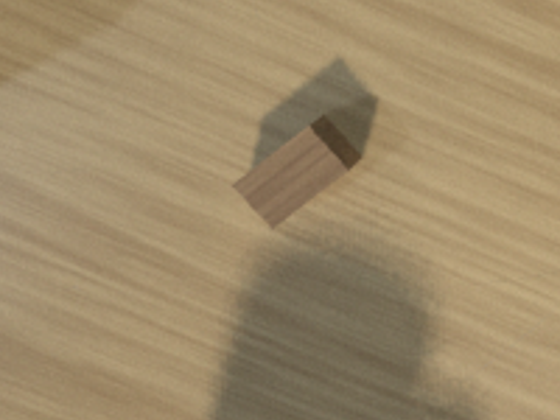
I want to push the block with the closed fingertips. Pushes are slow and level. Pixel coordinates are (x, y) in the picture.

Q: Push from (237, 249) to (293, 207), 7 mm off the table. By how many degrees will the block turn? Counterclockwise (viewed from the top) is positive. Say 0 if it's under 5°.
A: 34
